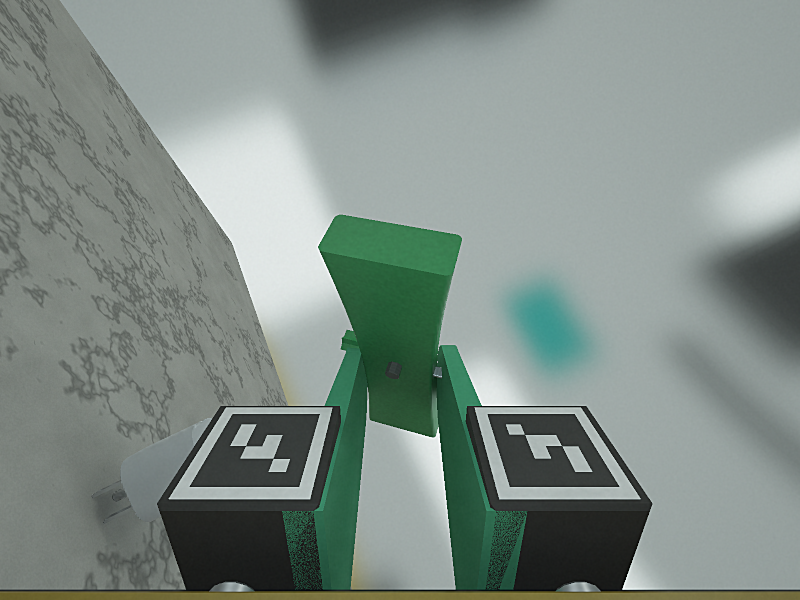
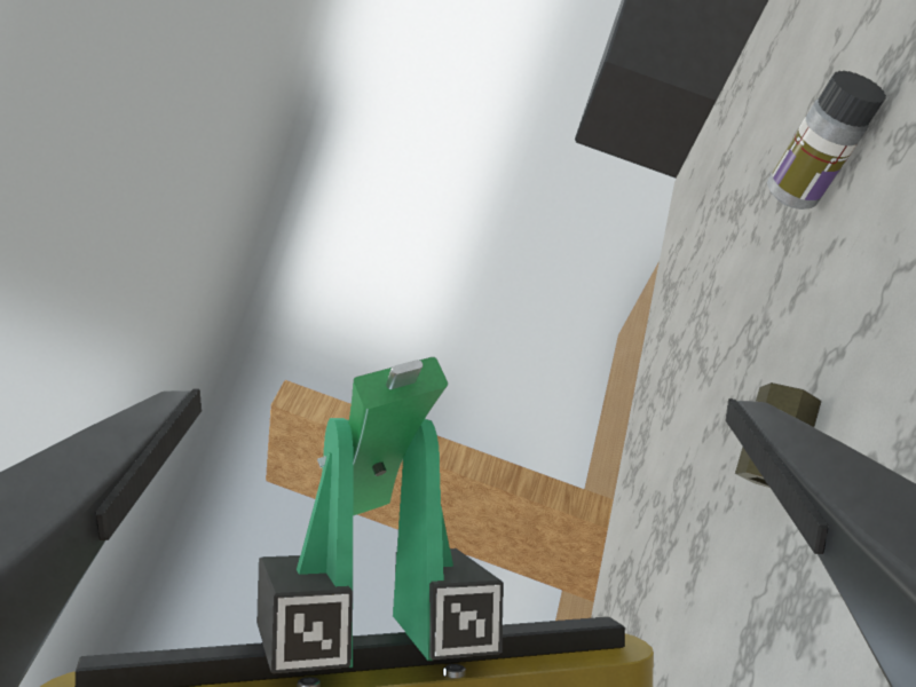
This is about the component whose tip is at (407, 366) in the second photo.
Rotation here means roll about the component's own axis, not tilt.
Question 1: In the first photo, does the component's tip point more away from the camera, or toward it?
away

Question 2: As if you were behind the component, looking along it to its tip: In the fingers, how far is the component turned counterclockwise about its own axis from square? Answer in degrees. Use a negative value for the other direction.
-16

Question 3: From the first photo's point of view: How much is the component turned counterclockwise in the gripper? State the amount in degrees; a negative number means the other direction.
-16

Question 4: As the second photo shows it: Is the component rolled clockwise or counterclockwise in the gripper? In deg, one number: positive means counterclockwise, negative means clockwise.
16
